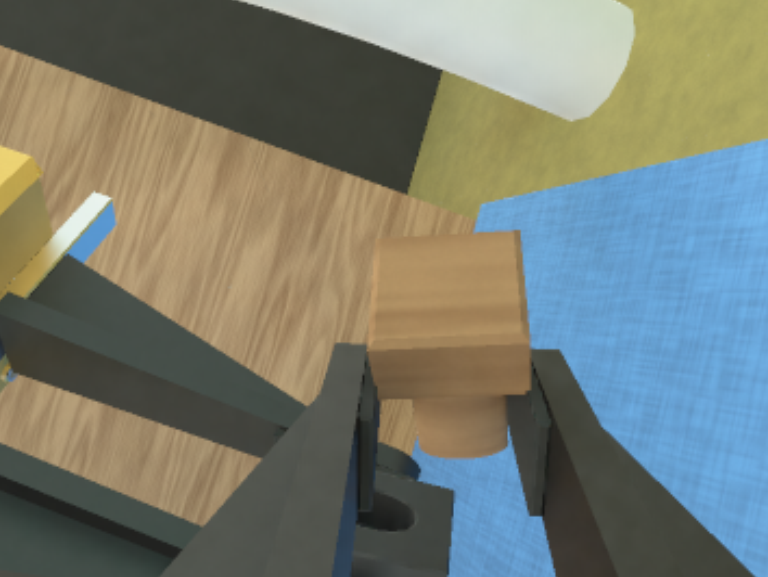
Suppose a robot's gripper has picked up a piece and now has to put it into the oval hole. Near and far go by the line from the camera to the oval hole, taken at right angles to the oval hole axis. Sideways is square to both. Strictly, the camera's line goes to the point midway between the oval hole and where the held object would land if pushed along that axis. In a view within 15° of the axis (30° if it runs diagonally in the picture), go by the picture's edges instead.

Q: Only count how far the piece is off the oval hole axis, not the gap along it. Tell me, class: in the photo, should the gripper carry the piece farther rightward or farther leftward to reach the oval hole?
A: It should carry it farther leftward.
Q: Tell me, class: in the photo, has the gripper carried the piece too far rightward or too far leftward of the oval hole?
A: It has carried it too far rightward.
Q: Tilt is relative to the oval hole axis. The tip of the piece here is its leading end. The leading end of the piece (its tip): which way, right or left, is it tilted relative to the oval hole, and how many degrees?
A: Right, 20°
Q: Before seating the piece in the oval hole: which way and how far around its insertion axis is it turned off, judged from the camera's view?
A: counterclockwise 5°
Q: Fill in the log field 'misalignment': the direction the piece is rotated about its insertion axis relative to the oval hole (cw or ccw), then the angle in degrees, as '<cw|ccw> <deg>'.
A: ccw 5
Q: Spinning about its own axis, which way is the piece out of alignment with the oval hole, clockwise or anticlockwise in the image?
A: It's out anticlockwise.
